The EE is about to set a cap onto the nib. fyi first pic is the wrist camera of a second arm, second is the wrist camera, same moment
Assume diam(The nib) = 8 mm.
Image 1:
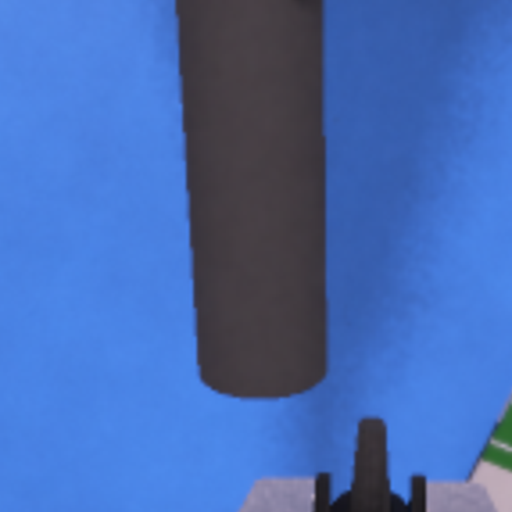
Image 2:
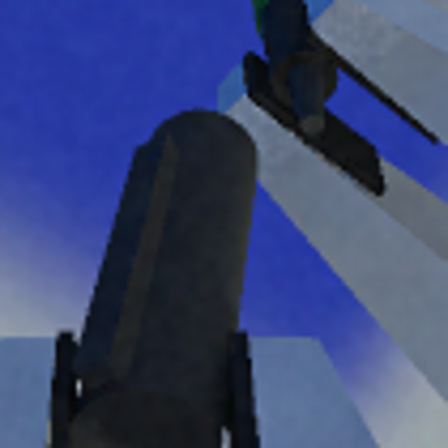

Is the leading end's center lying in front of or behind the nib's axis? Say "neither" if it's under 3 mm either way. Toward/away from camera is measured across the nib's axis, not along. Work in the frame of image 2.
neither

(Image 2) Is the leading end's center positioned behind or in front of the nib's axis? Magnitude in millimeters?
2 mm behind

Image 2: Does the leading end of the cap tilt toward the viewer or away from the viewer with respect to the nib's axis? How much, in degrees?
5° away

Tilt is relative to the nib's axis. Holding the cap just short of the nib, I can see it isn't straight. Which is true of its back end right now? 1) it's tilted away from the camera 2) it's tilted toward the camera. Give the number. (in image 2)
2

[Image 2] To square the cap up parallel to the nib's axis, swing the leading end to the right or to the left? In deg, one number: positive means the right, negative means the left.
-6

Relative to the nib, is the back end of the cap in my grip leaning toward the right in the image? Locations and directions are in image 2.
No
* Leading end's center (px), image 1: [263, 373]
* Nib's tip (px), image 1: [372, 424]
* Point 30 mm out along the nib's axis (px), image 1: [380, 95]
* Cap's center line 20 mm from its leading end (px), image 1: [255, 158]
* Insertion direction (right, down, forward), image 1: [-0.03, 0.82, 0.57]
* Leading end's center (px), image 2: [202, 160]
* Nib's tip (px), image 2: [313, 124]
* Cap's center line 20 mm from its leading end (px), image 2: [183, 255]
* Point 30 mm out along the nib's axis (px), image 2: [344, 295]
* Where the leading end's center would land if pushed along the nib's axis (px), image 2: [202, 155]
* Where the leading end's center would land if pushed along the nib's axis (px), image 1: [263, 382]

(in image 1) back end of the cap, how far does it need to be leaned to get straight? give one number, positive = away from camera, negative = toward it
-8°

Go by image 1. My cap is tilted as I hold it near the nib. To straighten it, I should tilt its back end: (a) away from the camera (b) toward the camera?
b
